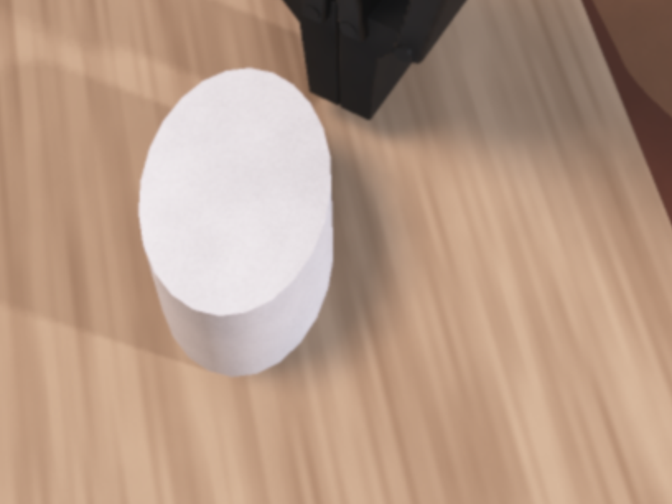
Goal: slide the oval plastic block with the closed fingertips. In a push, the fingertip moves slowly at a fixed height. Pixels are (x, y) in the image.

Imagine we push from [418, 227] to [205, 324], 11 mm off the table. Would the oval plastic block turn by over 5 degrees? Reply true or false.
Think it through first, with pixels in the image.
In the image, it goes mostly left.
The center of mass is at [241, 220]. Projected to the push's height, it's at [243, 233].
The push's line passes below the center of mass.
Pushing left, below the center of mass, turns it clockwise.
Answer: true
